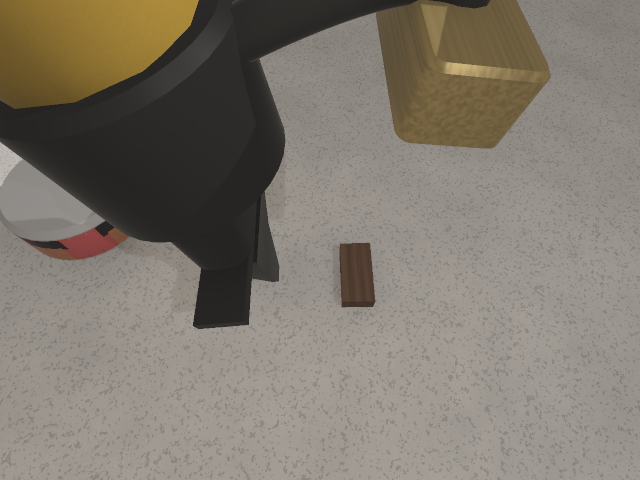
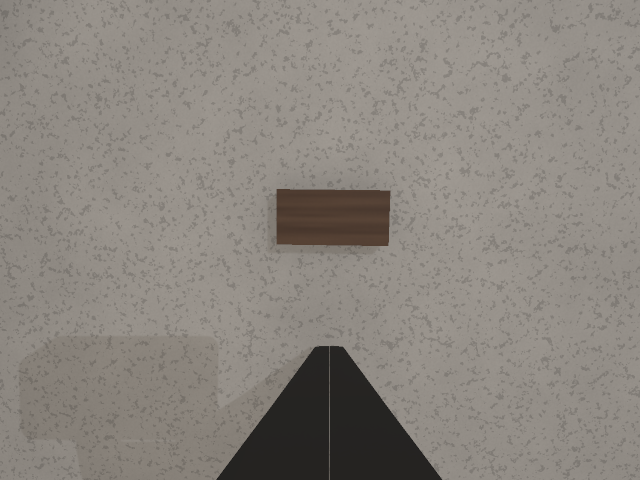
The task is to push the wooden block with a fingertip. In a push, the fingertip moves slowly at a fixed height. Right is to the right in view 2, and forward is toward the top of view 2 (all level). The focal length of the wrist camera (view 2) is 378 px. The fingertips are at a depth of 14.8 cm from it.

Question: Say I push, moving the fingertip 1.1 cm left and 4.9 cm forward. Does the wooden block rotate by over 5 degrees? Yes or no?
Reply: Yes

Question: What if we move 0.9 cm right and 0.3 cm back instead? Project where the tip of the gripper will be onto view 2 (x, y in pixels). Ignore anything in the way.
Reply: (352, 356)
